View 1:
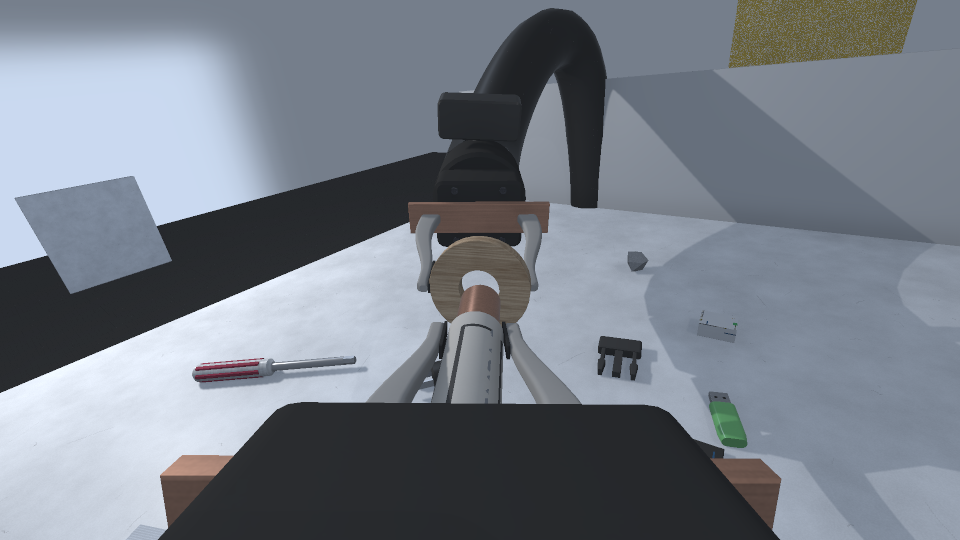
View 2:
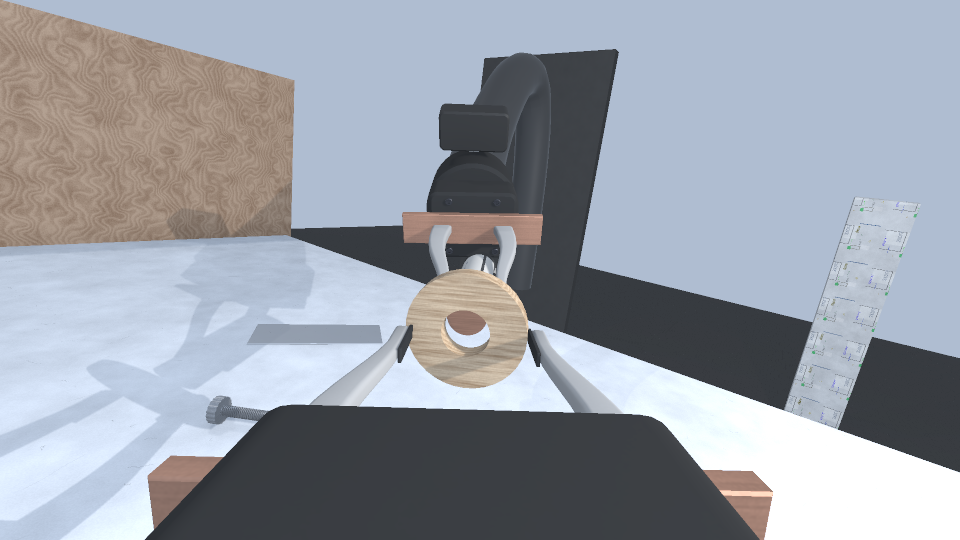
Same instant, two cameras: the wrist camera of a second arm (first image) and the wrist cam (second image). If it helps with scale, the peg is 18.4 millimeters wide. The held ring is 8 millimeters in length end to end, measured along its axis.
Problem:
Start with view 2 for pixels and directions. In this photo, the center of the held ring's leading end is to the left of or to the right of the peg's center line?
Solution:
Right

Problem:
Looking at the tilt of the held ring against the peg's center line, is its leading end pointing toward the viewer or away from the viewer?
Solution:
Toward

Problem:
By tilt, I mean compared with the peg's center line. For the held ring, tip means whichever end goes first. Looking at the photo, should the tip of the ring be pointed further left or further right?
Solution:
It should be pointed further left.

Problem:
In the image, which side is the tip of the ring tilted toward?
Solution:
Right

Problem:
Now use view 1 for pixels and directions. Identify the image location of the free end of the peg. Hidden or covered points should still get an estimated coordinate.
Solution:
(480, 302)

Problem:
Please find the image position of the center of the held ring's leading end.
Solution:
(478, 289)

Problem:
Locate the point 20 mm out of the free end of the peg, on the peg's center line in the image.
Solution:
(483, 282)

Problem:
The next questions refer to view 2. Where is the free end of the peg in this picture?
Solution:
(467, 316)

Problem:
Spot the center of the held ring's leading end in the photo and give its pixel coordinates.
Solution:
(468, 325)

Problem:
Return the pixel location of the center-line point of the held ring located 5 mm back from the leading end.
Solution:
(466, 330)

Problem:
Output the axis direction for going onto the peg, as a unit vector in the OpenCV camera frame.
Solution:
[0.05, -0.22, 0.97]

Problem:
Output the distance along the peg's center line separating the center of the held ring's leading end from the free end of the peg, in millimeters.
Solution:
12.1

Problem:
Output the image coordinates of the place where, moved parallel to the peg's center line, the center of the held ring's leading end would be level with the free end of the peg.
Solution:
(471, 316)

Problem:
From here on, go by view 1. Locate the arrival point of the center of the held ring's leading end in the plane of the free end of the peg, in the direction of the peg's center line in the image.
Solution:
(476, 302)

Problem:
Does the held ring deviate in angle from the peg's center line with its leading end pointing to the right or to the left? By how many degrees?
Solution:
7° left
